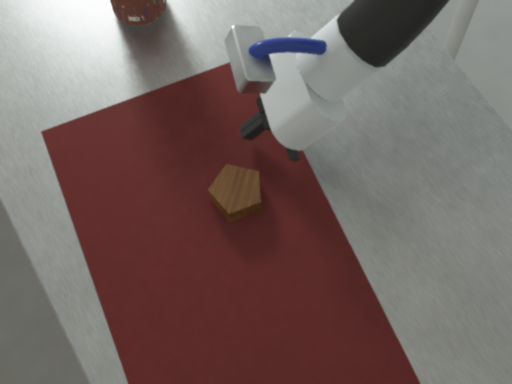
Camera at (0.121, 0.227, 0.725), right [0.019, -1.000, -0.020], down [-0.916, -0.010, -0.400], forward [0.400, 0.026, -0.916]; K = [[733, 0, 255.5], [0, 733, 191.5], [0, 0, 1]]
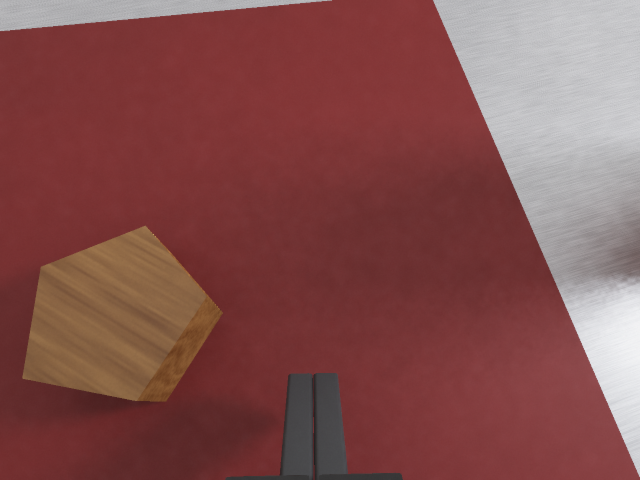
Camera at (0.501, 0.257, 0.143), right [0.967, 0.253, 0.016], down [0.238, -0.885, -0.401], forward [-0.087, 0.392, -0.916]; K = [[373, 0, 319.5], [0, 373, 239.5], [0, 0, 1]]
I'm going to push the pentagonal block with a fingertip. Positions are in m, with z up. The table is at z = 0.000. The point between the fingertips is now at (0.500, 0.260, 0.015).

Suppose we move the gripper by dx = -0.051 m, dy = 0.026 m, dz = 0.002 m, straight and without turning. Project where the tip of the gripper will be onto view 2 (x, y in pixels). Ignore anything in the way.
(191, 274)

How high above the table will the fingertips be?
0.017 m

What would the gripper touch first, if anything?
The pentagonal block
